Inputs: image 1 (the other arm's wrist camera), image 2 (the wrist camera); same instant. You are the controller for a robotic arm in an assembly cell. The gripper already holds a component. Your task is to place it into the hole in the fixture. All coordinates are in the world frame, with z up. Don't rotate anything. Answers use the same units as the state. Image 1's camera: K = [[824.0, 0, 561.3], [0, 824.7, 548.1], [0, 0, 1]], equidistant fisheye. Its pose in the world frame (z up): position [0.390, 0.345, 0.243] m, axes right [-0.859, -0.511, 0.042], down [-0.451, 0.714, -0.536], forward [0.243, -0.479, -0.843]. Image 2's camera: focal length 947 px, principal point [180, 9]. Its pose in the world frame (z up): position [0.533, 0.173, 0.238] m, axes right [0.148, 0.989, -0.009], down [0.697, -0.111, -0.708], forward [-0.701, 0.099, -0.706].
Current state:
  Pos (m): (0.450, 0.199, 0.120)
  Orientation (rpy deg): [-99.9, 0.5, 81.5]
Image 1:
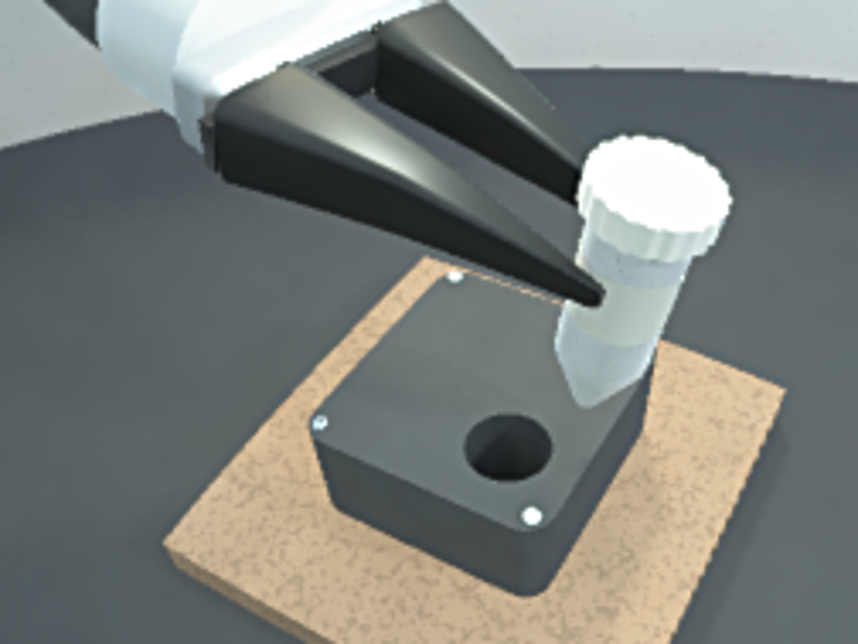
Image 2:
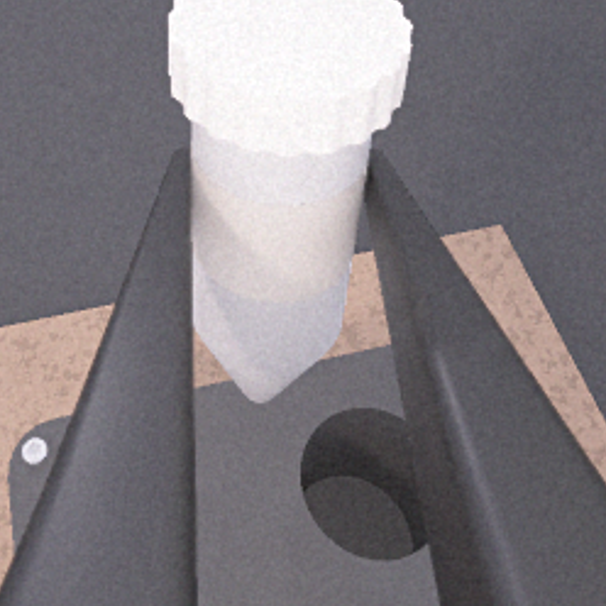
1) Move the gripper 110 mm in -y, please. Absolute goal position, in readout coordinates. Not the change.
(0.450, 0.089, 0.120)
